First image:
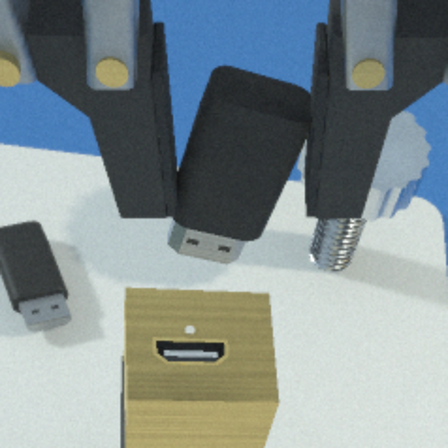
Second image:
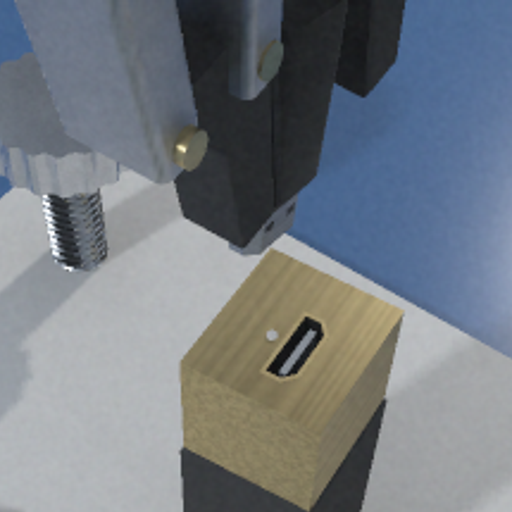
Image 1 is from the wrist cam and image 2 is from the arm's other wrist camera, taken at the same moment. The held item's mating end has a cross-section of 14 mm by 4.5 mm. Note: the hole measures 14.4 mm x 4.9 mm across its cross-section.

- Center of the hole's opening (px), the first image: [191, 351]
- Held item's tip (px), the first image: [202, 250]
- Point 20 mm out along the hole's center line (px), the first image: [199, 291]
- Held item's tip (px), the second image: [264, 235]
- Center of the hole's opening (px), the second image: [298, 348]
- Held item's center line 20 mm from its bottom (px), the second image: [281, 118]
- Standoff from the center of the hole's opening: 21.5 mm
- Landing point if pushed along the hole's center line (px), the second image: [259, 325]
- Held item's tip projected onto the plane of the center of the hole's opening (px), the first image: [193, 318]
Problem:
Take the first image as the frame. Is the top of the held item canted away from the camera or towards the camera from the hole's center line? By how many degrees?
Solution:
2 degrees away
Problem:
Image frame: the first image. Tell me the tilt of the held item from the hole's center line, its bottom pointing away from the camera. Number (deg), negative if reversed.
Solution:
-2
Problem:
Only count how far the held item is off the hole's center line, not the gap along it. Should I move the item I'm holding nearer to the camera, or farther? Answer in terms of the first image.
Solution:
I should move it nearer.
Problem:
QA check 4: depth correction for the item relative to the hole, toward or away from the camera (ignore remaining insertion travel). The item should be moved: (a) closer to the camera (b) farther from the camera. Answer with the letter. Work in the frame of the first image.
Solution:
a
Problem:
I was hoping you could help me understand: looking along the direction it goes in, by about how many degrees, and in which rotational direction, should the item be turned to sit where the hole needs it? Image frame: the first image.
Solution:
3° counterclockwise
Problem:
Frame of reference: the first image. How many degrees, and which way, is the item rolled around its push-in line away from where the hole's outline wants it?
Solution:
3° clockwise.
